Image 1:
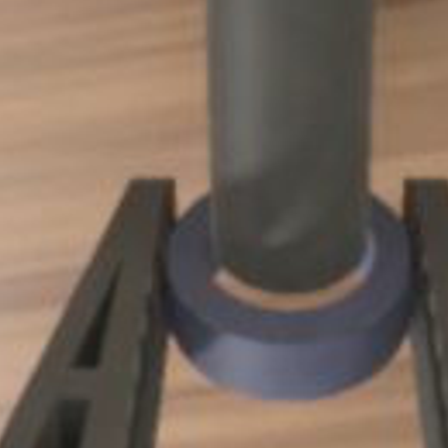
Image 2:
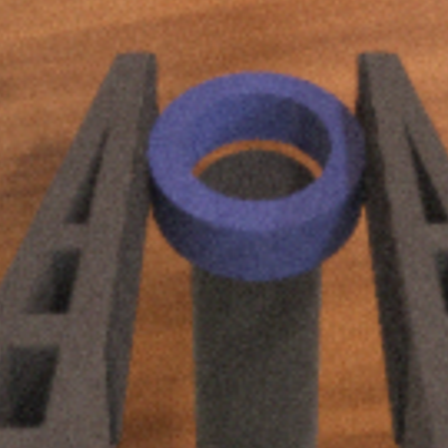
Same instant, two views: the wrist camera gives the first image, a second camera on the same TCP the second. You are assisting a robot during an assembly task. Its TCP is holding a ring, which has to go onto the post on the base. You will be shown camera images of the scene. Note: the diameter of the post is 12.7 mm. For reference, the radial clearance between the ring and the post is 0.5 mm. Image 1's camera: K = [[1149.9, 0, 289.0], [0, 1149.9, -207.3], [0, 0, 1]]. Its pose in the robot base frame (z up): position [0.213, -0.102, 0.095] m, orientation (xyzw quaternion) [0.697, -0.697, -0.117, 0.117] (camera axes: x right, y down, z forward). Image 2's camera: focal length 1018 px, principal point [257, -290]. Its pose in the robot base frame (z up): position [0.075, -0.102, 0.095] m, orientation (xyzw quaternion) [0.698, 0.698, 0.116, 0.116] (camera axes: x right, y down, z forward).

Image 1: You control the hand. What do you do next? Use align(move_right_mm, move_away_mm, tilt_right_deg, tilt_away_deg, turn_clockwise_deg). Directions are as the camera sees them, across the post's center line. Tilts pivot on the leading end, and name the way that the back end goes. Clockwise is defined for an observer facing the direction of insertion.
align(0.0, 0.1, 0, 0, 0)
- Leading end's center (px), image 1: [289, 245]
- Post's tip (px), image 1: [290, 236]
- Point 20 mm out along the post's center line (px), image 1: [290, 426]
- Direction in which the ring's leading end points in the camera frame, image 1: [0.00, -0.94, -0.33]
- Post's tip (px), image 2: [256, 198]
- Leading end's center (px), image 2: [257, 192]
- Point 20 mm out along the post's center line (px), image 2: [256, 17]
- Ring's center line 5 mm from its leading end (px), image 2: [257, 149]
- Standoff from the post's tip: 0.8 mm
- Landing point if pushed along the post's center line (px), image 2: [257, 199]
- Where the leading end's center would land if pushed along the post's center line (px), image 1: [289, 237]
